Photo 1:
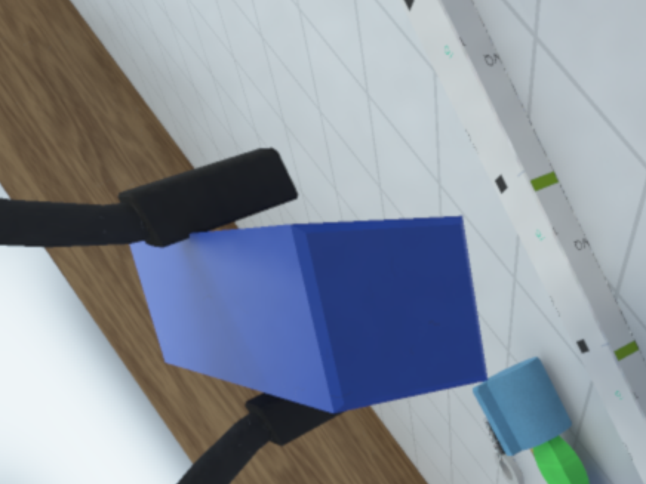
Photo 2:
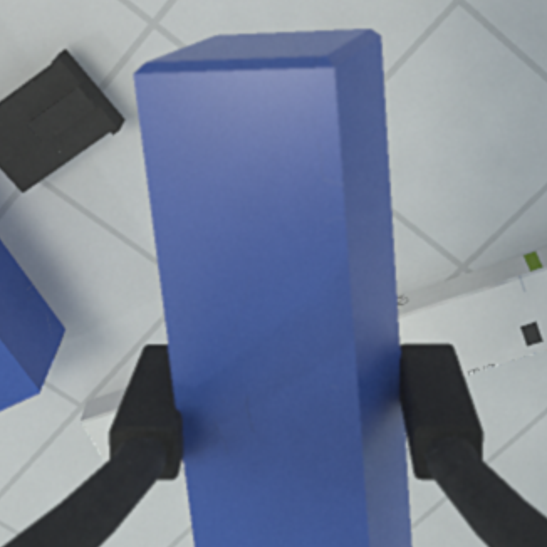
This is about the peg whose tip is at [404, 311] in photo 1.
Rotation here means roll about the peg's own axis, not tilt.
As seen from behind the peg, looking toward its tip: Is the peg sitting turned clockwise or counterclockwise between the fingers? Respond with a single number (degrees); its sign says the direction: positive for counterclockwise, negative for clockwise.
16

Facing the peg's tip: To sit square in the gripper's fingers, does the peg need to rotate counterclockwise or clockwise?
Counterclockwise

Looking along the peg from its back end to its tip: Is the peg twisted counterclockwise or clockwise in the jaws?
Counterclockwise
